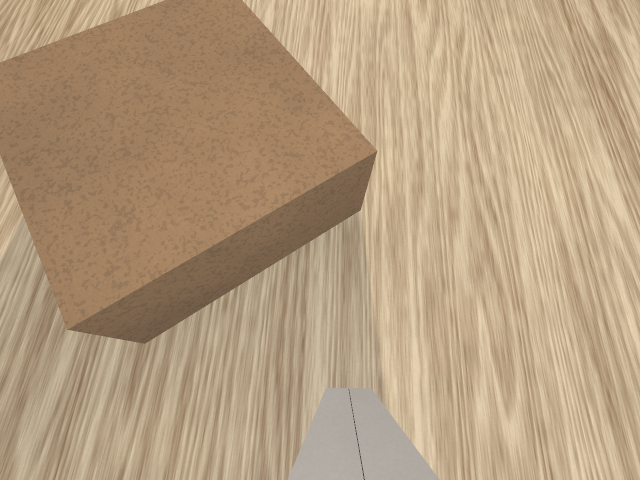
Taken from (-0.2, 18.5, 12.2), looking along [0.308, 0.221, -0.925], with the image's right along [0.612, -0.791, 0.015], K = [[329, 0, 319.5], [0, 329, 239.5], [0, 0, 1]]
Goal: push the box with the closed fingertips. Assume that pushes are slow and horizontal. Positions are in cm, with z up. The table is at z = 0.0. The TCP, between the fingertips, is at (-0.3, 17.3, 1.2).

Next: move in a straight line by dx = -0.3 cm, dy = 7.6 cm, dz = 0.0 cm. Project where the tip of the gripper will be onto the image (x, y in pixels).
(166, 261)

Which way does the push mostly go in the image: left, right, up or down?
left

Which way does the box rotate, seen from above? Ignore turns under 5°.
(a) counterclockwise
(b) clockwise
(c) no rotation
b

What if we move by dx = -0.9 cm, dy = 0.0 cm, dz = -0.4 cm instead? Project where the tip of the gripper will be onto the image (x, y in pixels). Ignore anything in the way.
(328, 428)

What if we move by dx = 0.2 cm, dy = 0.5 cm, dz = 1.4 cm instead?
(342, 388)
